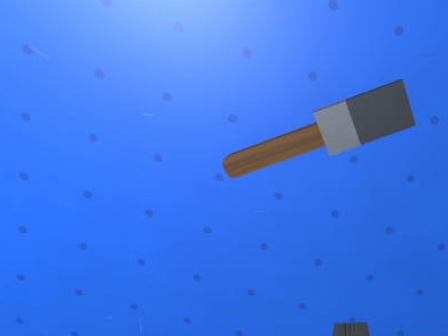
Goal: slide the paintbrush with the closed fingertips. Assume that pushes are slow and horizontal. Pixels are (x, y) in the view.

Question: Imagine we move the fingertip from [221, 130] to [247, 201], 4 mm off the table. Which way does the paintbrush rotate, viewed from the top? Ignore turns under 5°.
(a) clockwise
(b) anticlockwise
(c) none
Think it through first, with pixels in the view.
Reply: In the view, it goes mostly down.
The center of mass is at [326, 132].
The push's line passes left of the center of mass.
Pushing down, left of the center of mass, turns it counterclockwise.
Answer: b
